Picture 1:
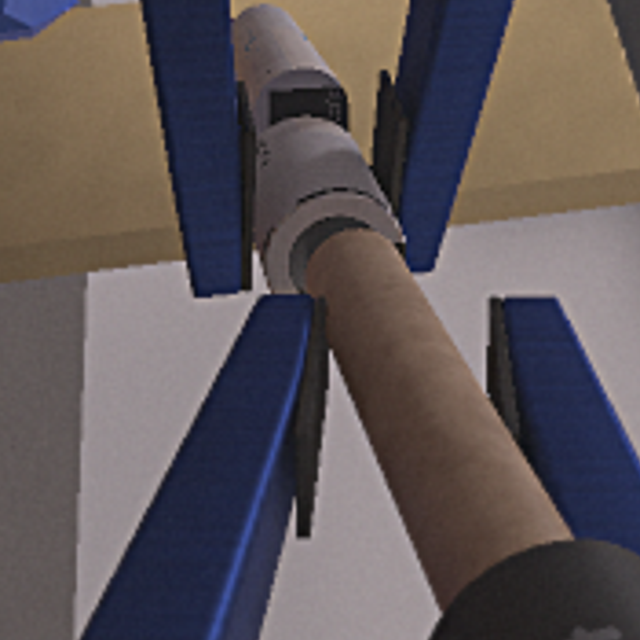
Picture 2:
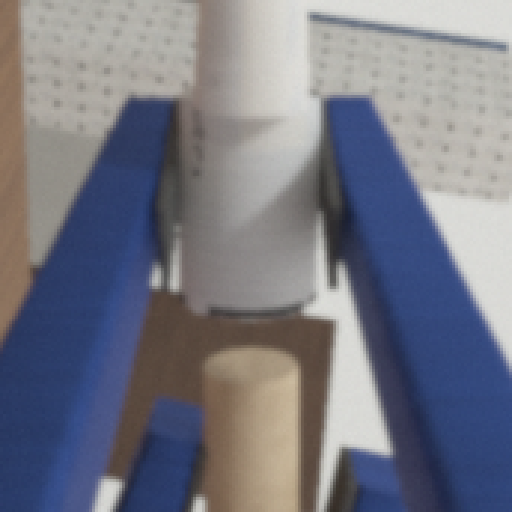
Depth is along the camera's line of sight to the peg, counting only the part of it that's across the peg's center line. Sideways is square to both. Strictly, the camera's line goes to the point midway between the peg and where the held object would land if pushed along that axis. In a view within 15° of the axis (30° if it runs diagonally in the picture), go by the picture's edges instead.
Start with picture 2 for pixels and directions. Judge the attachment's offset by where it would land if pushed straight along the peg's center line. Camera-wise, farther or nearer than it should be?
Farther

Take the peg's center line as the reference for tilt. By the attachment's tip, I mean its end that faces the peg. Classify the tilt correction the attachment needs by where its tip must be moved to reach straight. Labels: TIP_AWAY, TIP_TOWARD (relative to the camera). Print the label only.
TIP_TOWARD

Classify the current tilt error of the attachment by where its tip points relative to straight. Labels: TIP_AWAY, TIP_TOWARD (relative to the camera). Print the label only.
TIP_AWAY
